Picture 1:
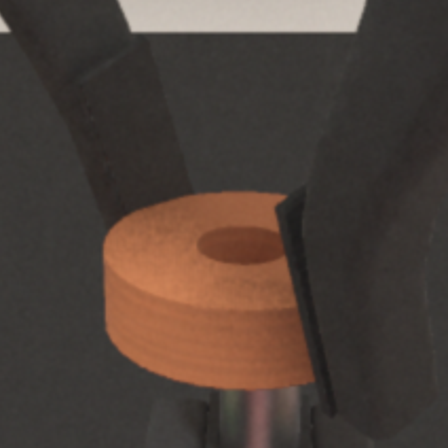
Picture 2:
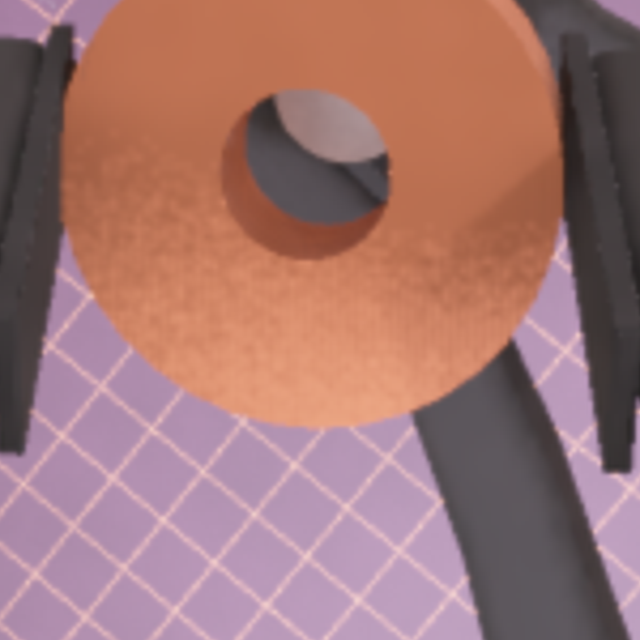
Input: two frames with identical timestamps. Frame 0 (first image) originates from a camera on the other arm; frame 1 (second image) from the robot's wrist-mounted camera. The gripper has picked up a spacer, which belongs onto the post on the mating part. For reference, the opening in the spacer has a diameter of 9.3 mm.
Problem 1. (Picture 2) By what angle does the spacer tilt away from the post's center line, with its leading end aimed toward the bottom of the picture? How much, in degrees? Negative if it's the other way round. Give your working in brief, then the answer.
Leading end at x=324, y=144
10 mm back along its center line: x=301, y=180
If it were straight, that would be at x=299, y=180
The difference has a component of 0.4 px toward the bottom of the picture
At about 18.66 px/mm, that's 0.4 / 18.66 = 0.0 mm
Its tail end leans asin(0.0 / 10) = 0° that way
So: 0
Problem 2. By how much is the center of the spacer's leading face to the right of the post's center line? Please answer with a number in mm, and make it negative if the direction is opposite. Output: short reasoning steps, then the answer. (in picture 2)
Leading end at x=324, y=144, post at x=345, y=90
Gap along the axis ≈ 4.9 mm
Pushed straight on, it lands at x=335, y=128
Its miss has a component of 10.1 px to the left
Scale that way ≈ 16.72 px/mm
Offset = 10.1 / 16.72 = 0.6 mm
So: -0.6
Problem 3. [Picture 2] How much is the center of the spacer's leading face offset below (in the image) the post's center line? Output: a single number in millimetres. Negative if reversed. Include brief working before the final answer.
Leading end at x=324, y=144, post at x=345, y=90
Gap along the axis ≈ 4.9 mm
Pushed straight on, it lands at x=335, y=128
Its miss has a component of 38.7 px toward the bottom of the picture
Scale that way ≈ 16.73 px/mm
Offset = 38.7 / 16.73 = 2.3 mm
So: 2.3
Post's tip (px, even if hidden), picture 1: x=261, y=357
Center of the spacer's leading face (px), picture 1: x=241, y=319
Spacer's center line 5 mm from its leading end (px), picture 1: x=242, y=275
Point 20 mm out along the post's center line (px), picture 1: x=266, y=177
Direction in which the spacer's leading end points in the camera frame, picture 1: [0.00, 0.91, 0.41]
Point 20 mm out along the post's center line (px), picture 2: x=297, y=156
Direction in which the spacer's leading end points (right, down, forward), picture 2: [0.19, -0.03, 0.98]
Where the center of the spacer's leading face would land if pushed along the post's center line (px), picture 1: x=240, y=362
